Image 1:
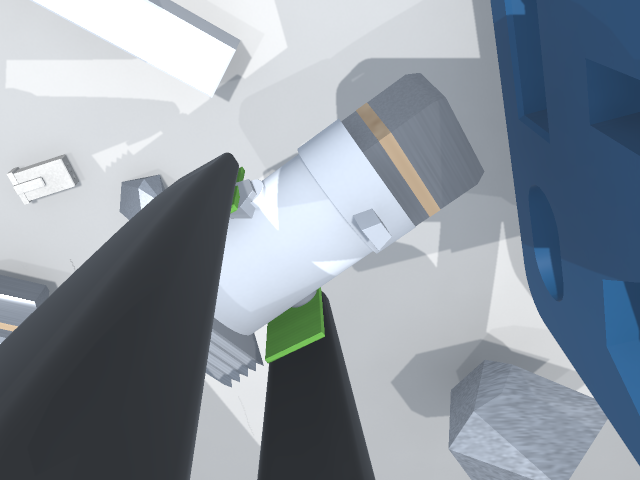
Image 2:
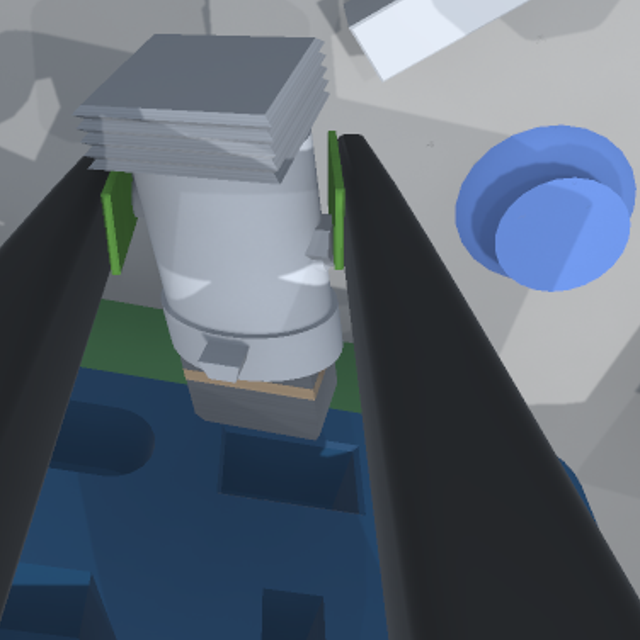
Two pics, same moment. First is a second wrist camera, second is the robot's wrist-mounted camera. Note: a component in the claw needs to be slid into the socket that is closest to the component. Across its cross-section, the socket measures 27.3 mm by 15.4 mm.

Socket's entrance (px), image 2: (291, 468)
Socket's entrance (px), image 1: (525, 60)
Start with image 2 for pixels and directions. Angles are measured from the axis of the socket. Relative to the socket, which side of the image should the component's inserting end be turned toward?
Left
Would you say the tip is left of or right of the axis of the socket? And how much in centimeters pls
Left, 0.79 cm
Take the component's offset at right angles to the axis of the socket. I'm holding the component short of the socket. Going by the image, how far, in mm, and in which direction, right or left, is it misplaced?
7.9 mm, left
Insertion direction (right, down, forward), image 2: [-0.24, 0.87, 0.43]
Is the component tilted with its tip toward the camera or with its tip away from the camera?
It's tilted 9.9° with its tip away from the camera.
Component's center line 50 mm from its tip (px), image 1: (255, 262)
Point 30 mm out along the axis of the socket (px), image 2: (329, 354)
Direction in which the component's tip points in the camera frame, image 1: [0.81, -0.57, -0.15]
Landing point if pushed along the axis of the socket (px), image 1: (531, 102)
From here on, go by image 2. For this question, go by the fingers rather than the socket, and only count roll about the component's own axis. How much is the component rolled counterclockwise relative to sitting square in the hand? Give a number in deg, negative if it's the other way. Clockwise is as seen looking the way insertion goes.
-18.2
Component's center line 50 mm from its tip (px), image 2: (227, 192)
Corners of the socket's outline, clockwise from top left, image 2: (227, 428), (354, 448), (360, 510), (222, 489)
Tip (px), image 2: (268, 406)
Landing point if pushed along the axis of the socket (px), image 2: (251, 465)
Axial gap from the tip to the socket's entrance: 1.58 cm
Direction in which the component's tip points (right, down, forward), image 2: [0.11, 0.84, 0.53]
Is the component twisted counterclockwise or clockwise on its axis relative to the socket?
Clockwise
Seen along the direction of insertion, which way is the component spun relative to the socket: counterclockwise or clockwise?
It's spun clockwise.
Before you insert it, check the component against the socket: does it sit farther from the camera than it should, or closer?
Closer
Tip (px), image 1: (453, 123)
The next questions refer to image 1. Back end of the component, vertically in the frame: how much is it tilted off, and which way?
20.7°, down
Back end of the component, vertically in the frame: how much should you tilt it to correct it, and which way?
20.7°, up
